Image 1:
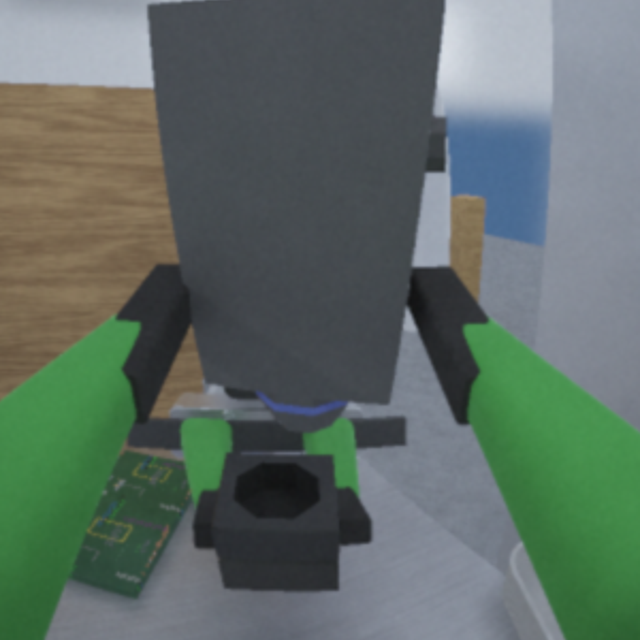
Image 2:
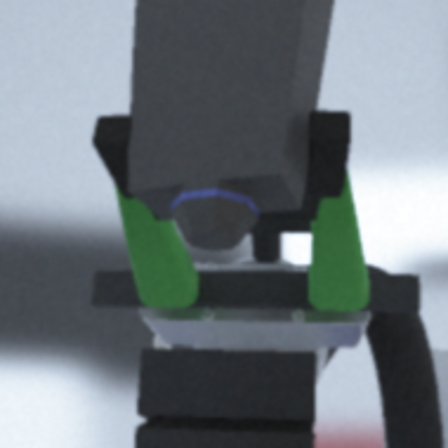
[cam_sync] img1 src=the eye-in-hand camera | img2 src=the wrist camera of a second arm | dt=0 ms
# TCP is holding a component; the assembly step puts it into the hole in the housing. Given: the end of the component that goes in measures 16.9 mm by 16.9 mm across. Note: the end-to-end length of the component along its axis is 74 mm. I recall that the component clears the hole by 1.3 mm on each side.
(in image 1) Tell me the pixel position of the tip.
(306, 417)
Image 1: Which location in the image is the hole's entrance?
(277, 489)
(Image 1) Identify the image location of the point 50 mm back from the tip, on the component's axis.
(302, 152)
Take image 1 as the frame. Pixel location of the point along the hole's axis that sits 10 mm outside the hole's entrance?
(274, 457)
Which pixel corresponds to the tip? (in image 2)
(212, 241)
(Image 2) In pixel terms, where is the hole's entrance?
(236, 367)
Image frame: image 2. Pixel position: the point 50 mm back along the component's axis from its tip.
(230, 49)
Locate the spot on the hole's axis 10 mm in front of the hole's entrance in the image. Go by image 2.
(239, 313)
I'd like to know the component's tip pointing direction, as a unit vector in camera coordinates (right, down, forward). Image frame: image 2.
[-0.04, 0.98, -0.17]
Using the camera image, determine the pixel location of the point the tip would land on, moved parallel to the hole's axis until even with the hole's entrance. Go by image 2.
(203, 376)
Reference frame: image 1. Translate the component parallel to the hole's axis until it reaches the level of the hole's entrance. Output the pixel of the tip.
(309, 514)
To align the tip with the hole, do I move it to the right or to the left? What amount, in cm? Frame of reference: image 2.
right, 0.6 cm
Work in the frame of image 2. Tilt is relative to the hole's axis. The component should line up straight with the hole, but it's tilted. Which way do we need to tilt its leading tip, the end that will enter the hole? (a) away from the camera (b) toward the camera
b
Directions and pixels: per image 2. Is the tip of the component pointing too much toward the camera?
No
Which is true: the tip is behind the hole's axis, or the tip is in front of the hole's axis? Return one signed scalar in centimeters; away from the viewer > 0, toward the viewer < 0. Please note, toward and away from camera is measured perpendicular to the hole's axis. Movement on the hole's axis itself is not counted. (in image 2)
0.9
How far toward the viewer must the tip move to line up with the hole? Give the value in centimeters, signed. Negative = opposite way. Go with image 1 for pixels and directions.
-0.9
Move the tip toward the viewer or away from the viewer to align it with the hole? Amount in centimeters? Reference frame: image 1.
away, 0.9 cm
